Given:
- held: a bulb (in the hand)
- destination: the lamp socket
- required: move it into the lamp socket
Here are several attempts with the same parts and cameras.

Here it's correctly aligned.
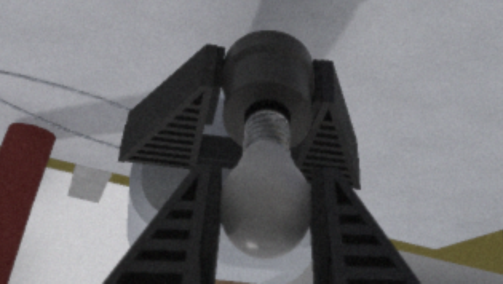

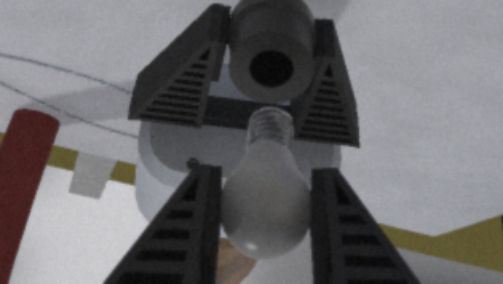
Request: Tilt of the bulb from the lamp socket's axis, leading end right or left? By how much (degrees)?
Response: 2° right
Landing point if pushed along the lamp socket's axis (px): (271, 85)

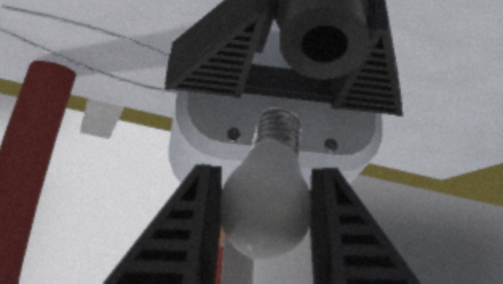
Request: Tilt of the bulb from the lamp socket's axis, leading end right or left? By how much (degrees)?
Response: 8° right
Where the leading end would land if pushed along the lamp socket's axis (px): (279, 90)

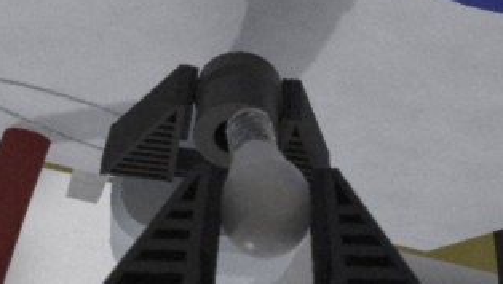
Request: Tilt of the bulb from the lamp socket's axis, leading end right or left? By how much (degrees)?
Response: 12° left
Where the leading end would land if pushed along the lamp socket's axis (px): (249, 100)

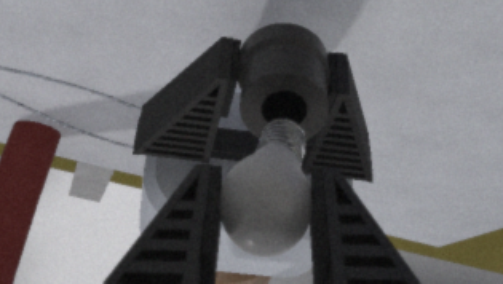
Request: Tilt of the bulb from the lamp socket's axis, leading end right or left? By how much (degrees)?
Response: 10° right
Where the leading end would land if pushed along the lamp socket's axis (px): (284, 121)

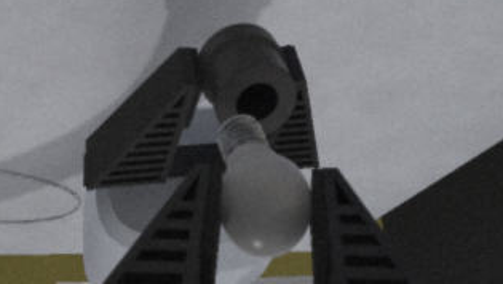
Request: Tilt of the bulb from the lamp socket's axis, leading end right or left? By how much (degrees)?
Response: 0°
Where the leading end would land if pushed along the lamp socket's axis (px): (228, 106)

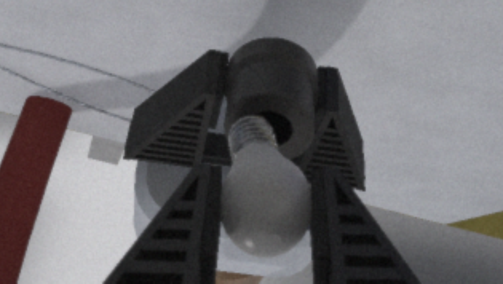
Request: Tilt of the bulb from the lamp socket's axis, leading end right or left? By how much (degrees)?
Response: 12° left
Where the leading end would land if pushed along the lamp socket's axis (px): (250, 129)

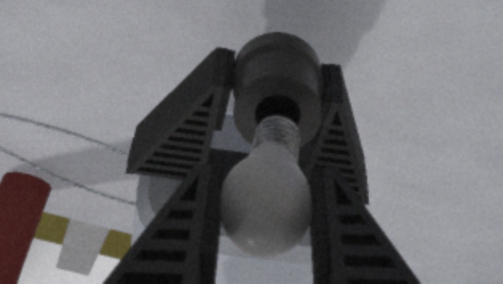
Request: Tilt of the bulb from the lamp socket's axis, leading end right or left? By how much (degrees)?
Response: 7° right
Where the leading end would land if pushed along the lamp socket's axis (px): (277, 120)
